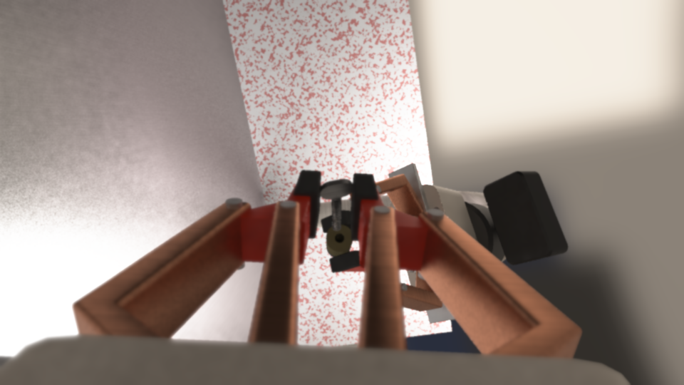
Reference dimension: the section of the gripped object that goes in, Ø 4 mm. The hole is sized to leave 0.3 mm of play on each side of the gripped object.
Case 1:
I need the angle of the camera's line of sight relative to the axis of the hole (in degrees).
11°

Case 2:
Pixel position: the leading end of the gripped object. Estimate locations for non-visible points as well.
(336, 227)

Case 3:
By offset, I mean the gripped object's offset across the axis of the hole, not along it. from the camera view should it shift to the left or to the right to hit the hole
to the right

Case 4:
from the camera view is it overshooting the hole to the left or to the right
to the left

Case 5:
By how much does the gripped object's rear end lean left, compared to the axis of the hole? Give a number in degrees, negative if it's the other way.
1

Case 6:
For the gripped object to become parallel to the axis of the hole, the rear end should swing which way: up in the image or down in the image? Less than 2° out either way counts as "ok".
Down

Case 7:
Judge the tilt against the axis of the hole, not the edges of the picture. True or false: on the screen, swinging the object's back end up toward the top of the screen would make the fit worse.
True

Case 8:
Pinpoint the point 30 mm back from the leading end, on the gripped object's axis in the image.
(336, 185)

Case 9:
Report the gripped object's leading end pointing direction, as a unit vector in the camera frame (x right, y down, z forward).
[-0.01, 0.58, 0.81]

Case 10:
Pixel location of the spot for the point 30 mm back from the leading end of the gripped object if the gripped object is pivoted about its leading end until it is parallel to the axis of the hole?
(338, 209)

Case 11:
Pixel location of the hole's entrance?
(339, 238)

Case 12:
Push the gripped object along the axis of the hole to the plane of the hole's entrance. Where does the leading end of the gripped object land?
(335, 237)

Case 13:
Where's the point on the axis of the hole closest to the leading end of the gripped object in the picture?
(341, 227)
